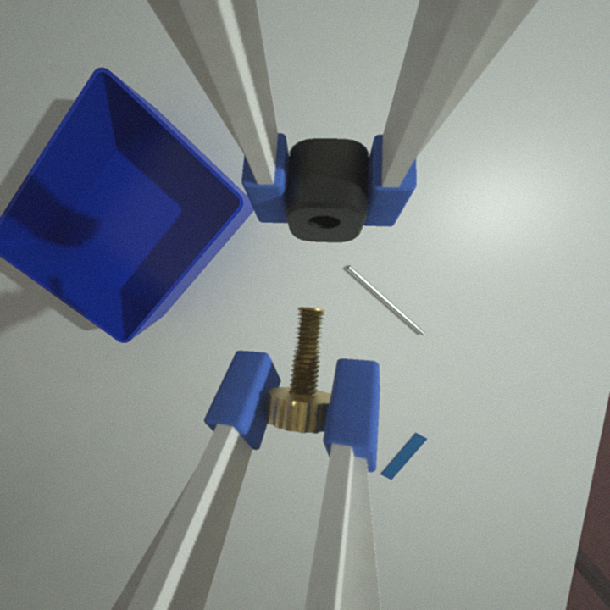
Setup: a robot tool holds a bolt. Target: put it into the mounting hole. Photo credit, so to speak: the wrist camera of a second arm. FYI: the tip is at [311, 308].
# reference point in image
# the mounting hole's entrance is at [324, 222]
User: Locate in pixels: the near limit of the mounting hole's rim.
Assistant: [324, 215]
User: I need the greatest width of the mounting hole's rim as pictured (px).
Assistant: 33 px
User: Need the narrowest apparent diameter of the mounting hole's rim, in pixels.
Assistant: 13 px
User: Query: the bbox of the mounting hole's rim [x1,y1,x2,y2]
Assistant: [307, 215, 340, 228]
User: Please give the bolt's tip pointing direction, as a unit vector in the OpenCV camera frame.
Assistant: [0.10, -0.99, 0.10]
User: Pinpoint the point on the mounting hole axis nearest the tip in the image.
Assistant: [319, 308]
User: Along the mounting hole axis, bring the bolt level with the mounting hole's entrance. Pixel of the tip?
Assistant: [315, 225]
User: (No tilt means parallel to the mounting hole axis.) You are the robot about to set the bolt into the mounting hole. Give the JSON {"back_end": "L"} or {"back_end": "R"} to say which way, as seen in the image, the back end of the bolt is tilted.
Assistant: {"back_end": "L"}
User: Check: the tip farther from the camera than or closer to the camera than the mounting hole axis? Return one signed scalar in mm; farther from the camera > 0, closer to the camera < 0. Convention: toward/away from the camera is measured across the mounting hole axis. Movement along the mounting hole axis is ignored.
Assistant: 2.0
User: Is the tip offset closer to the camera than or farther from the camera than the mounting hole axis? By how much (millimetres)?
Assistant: farther, 2.0 mm
